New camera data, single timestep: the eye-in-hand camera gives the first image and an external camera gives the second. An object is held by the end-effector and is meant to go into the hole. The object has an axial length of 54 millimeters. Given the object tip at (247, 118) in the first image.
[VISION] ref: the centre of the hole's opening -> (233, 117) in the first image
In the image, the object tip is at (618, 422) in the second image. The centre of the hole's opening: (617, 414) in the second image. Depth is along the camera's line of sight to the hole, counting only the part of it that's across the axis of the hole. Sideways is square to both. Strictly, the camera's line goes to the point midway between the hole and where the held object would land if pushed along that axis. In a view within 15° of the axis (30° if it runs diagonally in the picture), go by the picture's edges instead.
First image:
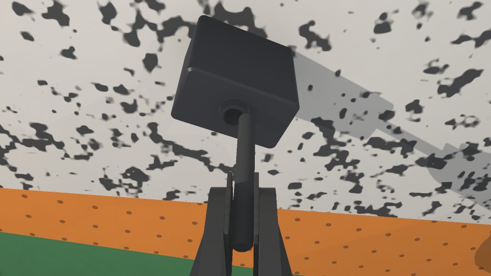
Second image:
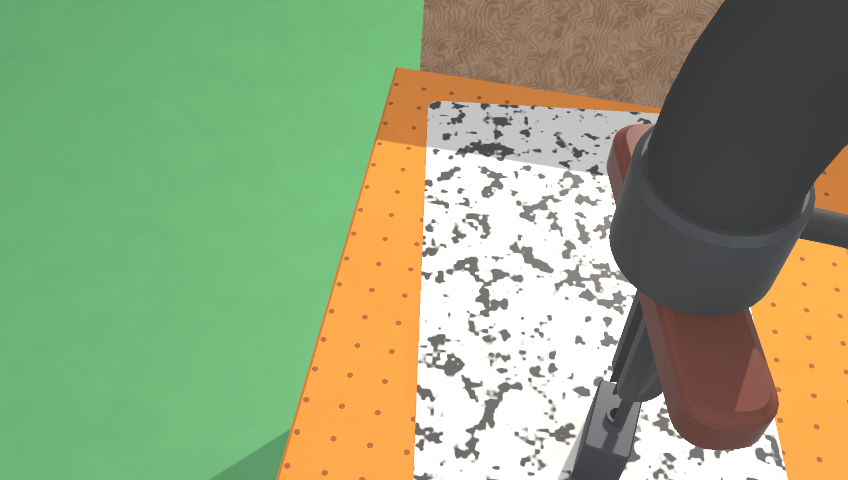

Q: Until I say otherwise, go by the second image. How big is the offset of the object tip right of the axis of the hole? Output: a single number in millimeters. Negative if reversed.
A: 2.4
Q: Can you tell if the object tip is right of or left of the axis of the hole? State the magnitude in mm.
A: 2.4 mm right
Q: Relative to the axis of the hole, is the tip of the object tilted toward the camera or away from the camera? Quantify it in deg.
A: 1 deg toward
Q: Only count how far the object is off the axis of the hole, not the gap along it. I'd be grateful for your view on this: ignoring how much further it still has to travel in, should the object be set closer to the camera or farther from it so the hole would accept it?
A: farther
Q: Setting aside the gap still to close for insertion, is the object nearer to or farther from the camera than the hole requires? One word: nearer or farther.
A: nearer
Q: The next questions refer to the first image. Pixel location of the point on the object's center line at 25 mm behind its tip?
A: (245, 168)
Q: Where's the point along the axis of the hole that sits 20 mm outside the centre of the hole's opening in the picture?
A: (231, 156)
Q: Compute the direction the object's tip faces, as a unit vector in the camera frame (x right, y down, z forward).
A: [0.03, -0.67, 0.74]
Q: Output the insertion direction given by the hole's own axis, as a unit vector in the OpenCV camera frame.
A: [0.02, -0.67, 0.74]
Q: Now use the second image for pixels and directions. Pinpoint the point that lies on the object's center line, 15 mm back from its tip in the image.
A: (624, 408)
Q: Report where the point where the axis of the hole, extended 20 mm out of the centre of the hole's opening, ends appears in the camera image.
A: (624, 395)
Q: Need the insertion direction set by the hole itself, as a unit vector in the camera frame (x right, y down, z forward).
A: [-0.05, 0.62, 0.78]
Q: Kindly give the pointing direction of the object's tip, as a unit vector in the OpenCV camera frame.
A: [-0.06, 0.63, 0.77]
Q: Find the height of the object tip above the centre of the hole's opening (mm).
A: 0.4
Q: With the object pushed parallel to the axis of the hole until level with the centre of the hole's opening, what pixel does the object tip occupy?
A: (618, 422)
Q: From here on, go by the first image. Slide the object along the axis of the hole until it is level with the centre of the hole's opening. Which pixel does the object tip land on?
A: (247, 117)
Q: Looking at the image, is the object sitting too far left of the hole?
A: No
